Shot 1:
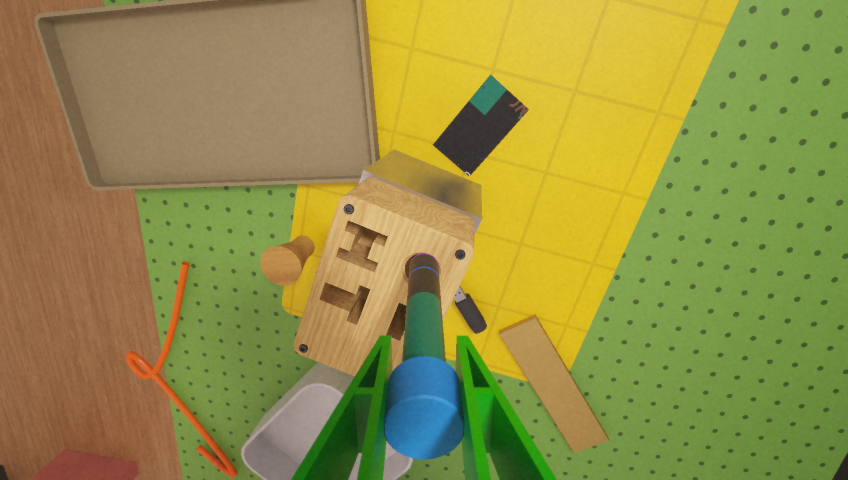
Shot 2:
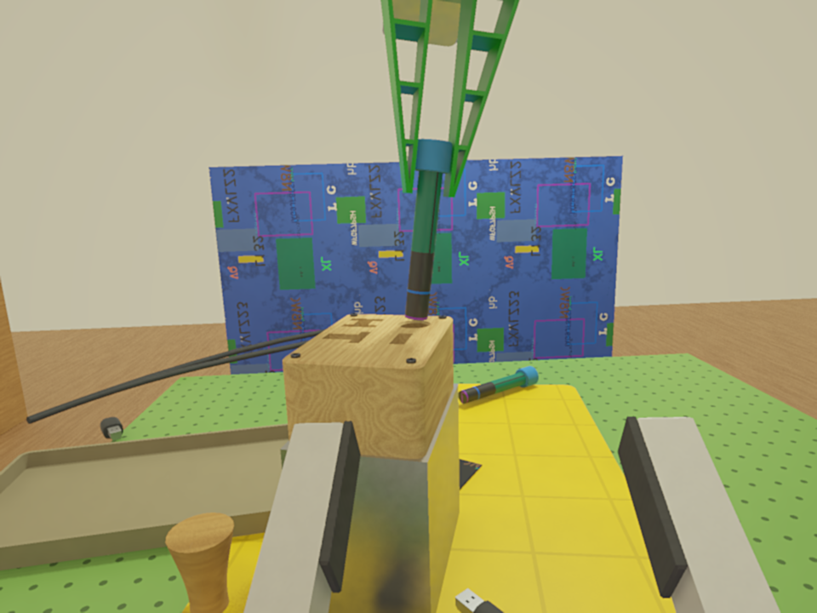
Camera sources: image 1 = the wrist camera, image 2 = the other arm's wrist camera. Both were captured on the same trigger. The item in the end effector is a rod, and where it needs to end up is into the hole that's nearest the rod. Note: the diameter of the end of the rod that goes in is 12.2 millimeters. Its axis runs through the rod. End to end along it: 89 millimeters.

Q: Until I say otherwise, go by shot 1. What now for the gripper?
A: Tilt the rod's tail end 7° left, pivoting on its tip. Move the rod 3.6 mm to the far side. Then guide it straight in.
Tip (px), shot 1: (424, 266)
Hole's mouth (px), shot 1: (421, 271)
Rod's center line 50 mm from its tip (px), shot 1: (424, 331)
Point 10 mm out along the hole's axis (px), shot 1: (417, 280)
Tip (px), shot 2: (416, 317)
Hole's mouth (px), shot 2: (414, 324)
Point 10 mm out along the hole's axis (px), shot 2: (413, 305)
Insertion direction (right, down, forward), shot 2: [0.03, 0.98, 0.21]
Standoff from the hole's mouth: 2.6 mm
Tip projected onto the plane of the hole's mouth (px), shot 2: (416, 322)
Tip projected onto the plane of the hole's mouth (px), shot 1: (424, 264)

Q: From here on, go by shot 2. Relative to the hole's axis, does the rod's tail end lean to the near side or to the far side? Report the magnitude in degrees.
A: 0°
